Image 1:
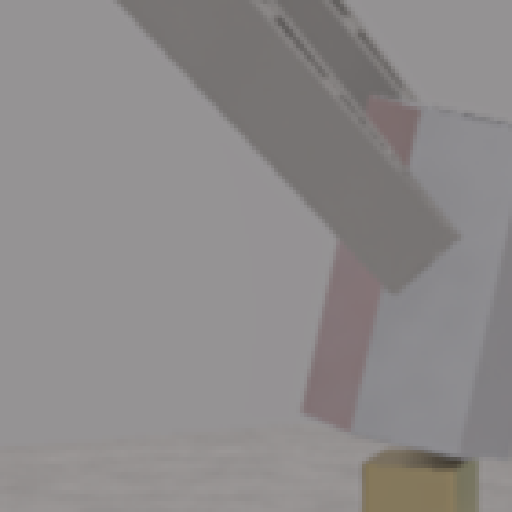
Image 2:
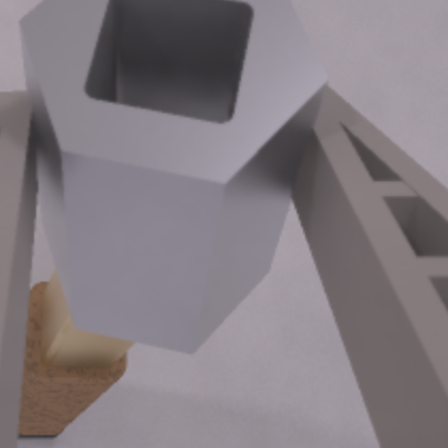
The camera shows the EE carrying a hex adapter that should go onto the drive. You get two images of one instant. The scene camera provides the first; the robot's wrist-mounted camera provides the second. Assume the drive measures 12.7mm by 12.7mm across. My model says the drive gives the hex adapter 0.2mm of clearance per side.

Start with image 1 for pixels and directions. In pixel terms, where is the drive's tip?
[420, 458]
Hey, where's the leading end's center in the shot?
[404, 437]
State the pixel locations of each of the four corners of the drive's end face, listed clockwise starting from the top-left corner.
[359, 464], [388, 447], [481, 453], [453, 470]
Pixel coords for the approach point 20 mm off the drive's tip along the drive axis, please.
[421, 307]
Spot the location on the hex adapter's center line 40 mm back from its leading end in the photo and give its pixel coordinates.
[470, 138]
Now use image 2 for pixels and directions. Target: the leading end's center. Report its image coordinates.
[154, 248]
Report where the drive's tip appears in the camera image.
[137, 240]
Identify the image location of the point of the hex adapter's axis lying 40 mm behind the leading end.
[169, 66]
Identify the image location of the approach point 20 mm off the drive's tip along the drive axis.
[169, 193]
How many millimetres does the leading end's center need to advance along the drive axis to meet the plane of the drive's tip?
2.9 mm
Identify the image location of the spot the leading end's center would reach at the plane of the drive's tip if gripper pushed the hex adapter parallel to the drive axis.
[149, 254]
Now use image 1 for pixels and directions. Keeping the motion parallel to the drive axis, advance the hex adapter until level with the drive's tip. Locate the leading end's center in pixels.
[404, 459]
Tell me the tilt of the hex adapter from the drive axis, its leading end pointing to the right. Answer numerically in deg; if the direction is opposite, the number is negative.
-11.9
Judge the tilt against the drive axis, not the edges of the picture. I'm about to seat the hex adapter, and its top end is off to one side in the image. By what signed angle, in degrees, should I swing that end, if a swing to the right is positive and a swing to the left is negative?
-11.9°
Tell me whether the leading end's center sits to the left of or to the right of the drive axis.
left
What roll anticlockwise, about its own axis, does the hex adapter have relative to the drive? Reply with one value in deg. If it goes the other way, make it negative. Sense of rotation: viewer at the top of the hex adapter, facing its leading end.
-14.2
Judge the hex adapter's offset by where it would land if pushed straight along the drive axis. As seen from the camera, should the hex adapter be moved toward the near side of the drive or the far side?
far
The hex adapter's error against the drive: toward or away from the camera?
Toward
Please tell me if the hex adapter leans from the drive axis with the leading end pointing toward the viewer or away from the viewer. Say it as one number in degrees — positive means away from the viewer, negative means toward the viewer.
-5.0
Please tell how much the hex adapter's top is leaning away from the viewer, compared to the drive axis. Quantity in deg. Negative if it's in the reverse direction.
5.0
